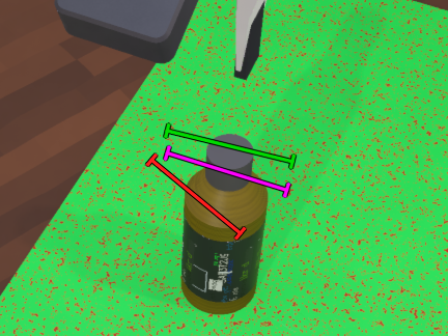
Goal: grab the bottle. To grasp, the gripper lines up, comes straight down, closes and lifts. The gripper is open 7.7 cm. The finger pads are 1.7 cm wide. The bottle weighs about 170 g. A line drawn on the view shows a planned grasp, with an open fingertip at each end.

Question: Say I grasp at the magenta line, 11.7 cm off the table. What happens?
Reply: It's held firmly, and lifts cleanly.
